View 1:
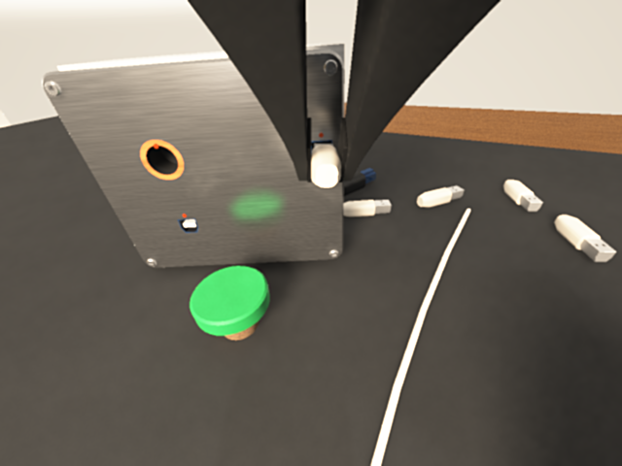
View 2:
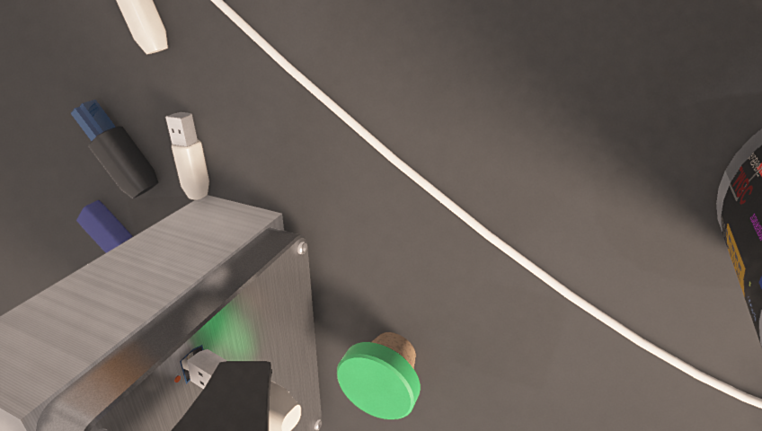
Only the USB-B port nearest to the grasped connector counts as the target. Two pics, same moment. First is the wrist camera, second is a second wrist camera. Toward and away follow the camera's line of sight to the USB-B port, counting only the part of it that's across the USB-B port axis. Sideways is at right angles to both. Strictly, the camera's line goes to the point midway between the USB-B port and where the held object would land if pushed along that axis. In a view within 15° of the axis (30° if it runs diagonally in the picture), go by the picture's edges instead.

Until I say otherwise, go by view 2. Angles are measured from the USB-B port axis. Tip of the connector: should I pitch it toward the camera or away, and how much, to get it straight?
Toward, 4°
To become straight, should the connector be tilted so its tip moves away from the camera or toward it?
It should be tilted so its tip moves toward the camera.
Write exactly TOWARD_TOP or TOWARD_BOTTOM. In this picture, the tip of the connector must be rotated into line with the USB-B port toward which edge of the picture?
TOWARD_BOTTOM
